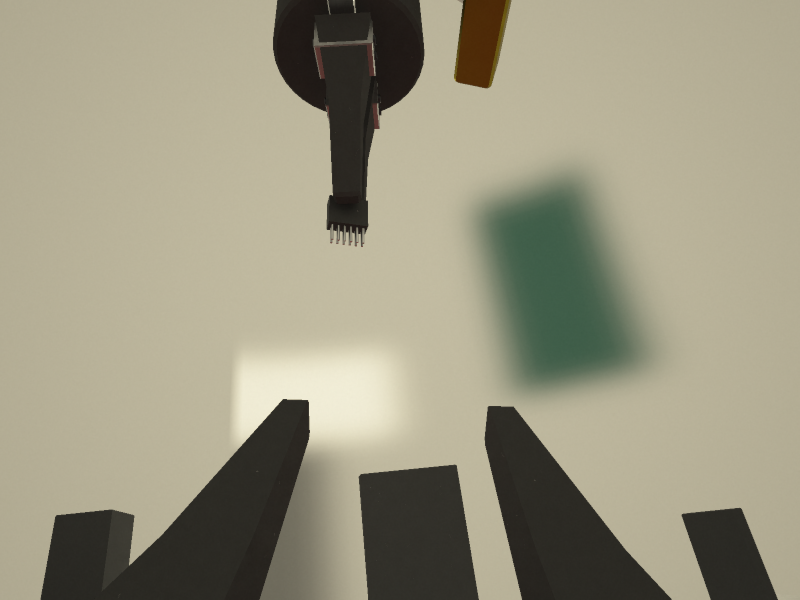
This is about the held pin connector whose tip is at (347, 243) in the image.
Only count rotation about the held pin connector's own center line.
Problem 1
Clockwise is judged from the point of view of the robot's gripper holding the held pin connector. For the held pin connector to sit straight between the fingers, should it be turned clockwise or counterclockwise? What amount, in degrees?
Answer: Clockwise, 18 deg

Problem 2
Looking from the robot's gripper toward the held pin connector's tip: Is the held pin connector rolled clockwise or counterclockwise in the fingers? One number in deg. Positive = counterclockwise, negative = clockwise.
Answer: 18

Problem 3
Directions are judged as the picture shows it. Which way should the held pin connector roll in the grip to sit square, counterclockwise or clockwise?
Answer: Counterclockwise

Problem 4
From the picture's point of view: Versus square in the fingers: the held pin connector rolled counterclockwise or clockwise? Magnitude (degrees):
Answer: Clockwise, 18 deg
